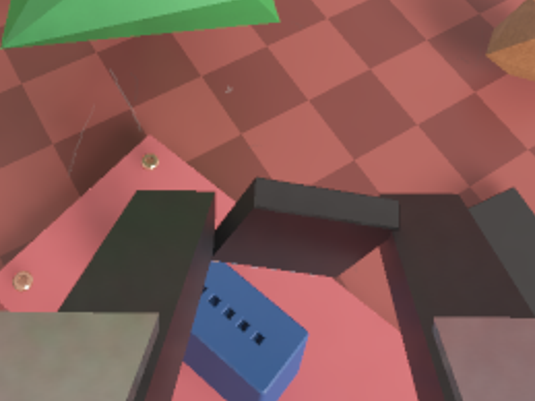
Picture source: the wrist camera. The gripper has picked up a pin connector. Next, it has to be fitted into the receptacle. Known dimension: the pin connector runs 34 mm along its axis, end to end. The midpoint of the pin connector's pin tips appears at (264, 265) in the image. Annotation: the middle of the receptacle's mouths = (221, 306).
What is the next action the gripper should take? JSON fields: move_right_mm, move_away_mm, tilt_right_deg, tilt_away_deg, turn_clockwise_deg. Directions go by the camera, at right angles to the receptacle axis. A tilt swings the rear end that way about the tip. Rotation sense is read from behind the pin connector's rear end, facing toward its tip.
{"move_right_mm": -6.6, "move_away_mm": -2.1, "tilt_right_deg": -13, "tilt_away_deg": 8, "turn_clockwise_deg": 37}
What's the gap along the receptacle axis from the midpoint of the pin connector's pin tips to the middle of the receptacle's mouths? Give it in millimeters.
14.1 mm
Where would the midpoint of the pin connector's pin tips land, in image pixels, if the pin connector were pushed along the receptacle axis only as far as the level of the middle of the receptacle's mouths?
(258, 299)
